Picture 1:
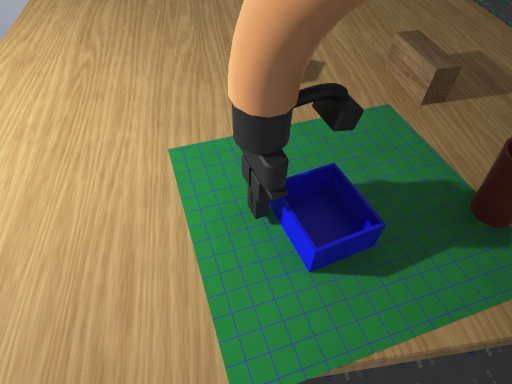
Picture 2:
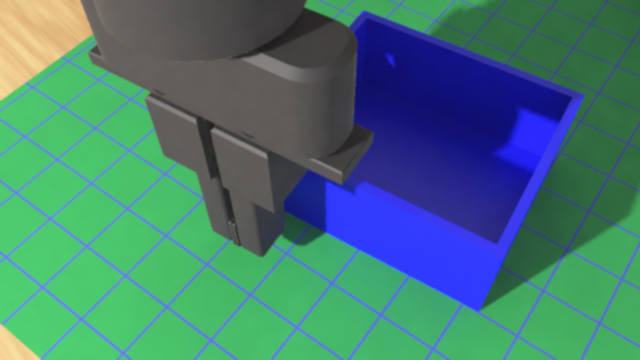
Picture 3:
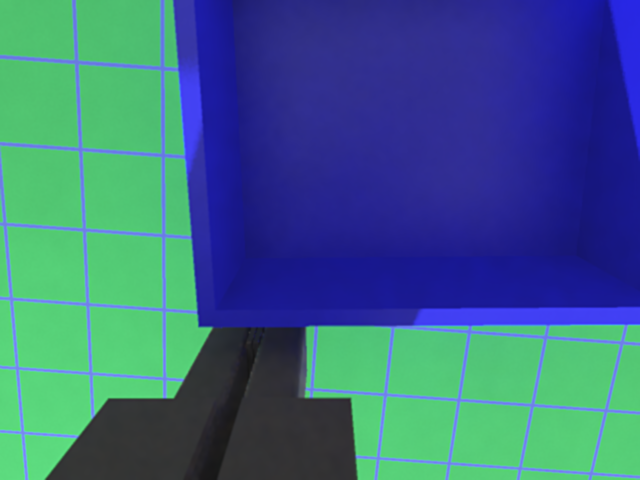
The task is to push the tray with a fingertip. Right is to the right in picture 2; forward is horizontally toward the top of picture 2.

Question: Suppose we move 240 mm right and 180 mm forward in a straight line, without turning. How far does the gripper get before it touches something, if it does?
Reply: About 12 mm
